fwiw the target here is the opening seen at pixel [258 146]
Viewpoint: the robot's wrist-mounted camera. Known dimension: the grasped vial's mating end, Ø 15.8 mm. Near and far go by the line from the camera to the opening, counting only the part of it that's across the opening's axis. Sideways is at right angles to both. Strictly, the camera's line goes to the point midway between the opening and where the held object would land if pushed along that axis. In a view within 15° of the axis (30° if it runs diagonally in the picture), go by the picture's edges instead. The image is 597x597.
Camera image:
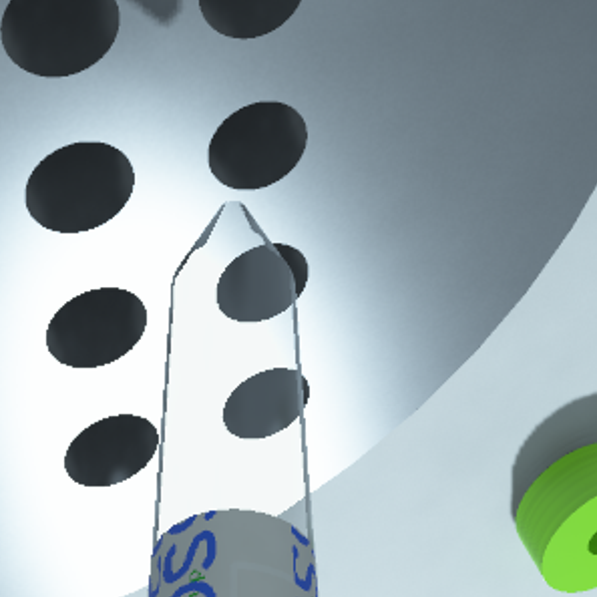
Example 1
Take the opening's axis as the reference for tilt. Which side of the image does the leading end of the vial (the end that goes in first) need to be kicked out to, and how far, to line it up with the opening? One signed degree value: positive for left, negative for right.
17°
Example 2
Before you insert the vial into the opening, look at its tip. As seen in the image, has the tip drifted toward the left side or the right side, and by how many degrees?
The right side, 17 degrees
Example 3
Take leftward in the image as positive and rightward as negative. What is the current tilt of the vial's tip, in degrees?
-17°
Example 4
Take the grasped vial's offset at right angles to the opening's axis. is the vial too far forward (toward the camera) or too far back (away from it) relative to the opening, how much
too far forward, 7.0 mm
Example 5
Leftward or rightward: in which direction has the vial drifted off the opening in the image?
Leftward
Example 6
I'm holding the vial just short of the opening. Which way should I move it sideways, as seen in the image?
Right.
